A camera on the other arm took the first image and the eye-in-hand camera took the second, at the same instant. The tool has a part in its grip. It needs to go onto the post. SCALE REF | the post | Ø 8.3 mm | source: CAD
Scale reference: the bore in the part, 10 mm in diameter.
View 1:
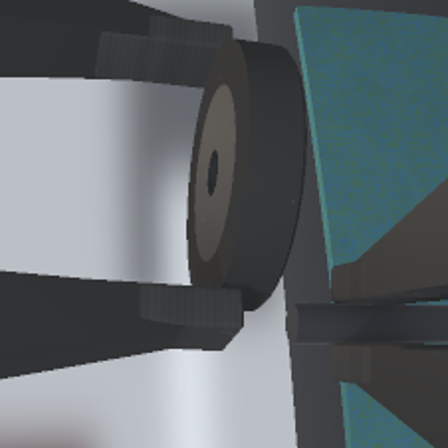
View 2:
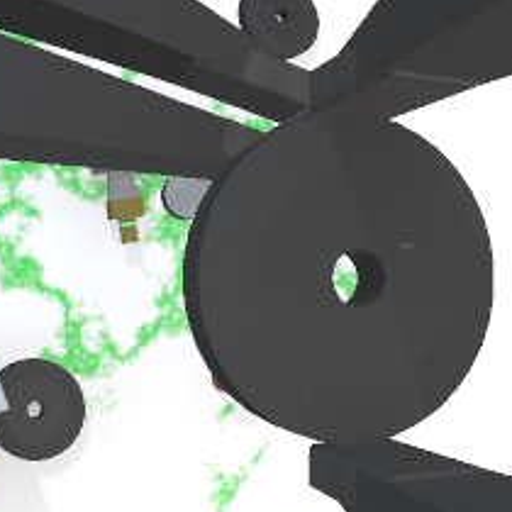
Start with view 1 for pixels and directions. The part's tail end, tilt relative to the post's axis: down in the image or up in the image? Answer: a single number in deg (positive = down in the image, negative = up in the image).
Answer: -2.9
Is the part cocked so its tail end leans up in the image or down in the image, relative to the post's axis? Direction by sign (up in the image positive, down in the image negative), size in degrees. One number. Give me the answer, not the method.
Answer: +2.9
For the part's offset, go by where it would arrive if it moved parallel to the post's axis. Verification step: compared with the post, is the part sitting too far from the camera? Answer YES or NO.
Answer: YES
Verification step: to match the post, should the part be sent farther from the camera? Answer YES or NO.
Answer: NO
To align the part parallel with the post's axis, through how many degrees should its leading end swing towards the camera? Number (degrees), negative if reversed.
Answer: 0.0
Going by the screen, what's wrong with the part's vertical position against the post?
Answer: It's high
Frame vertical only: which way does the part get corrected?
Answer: Toward the bottom
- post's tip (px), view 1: [291, 323]
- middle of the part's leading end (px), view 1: [261, 178]
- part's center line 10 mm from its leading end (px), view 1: [215, 173]
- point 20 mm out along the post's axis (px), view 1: [194, 322]
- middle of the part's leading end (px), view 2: [332, 278]
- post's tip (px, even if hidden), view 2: [333, 117]
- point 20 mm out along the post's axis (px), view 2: [384, 91]
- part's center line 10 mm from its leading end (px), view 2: [357, 277]
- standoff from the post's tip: 0.0045 m
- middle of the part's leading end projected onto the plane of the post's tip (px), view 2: [321, 280]
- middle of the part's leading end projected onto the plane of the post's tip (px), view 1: [281, 179]
